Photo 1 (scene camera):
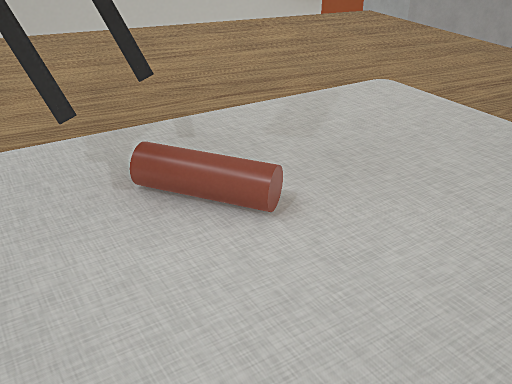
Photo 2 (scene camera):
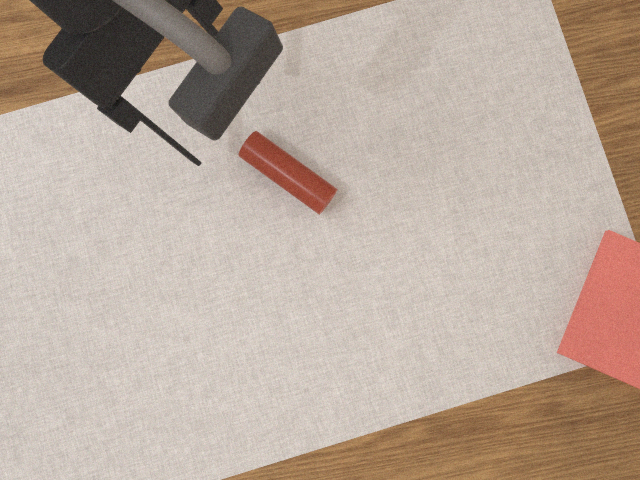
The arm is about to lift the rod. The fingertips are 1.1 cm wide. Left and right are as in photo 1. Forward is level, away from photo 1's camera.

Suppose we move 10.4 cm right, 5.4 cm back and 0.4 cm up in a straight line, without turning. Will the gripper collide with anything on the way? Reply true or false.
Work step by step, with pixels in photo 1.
Path of the gripper's tip: [111, 96] to [317, 132]
Height above the table: 5.0 cm to 5.3 cm
Nothing is in the way.
Answer: false
